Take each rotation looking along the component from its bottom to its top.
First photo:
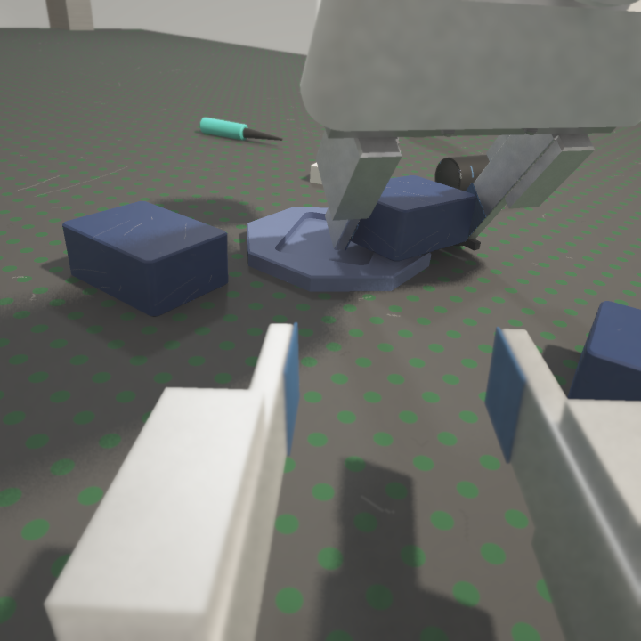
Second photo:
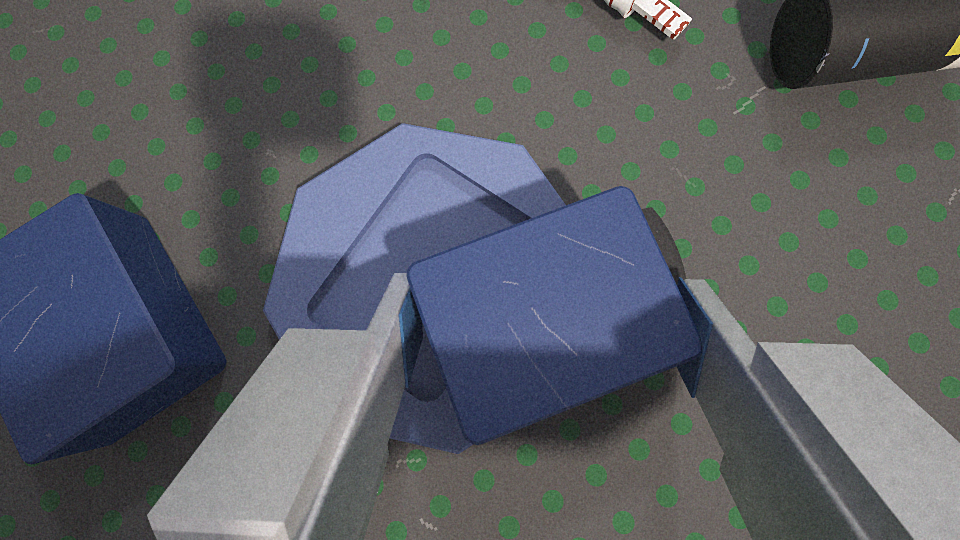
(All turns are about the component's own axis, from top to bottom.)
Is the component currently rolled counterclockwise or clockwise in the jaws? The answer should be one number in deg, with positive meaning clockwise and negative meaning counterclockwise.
23

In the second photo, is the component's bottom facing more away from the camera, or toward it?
Away
